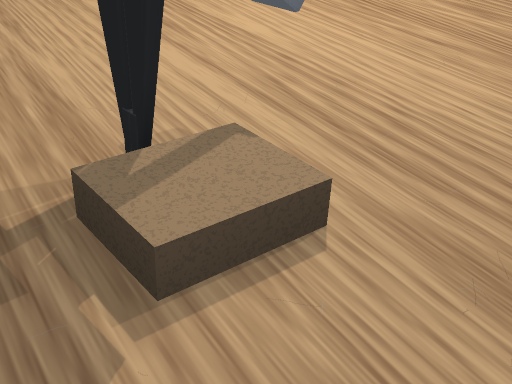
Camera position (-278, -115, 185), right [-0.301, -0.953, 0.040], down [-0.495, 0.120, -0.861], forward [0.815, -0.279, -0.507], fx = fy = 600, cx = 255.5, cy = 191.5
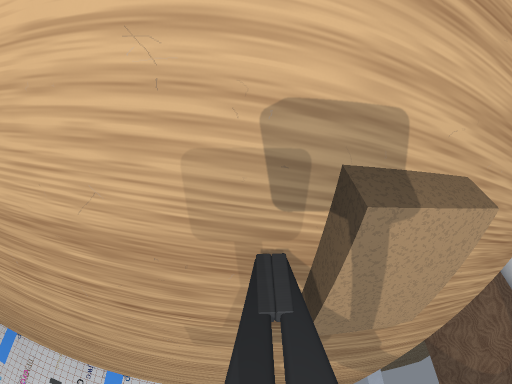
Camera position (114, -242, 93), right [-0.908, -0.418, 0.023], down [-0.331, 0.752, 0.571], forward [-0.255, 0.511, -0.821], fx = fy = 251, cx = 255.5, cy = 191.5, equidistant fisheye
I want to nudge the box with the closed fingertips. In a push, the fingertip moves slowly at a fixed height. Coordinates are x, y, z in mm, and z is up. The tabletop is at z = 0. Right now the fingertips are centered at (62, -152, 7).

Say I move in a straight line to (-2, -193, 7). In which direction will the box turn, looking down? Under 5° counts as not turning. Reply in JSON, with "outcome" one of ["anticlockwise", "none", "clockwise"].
{"outcome": "clockwise"}

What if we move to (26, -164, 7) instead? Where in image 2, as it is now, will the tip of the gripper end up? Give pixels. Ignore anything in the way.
(335, 261)
